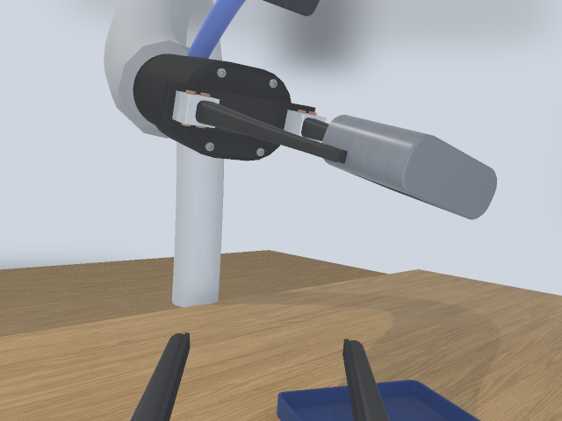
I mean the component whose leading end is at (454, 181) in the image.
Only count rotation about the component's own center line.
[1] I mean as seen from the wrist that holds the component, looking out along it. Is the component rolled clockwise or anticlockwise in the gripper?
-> Anticlockwise

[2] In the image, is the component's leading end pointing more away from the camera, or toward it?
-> Toward

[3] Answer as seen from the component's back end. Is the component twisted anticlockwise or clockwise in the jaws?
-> Anticlockwise

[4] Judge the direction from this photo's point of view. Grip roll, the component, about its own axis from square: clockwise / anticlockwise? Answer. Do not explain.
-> Clockwise
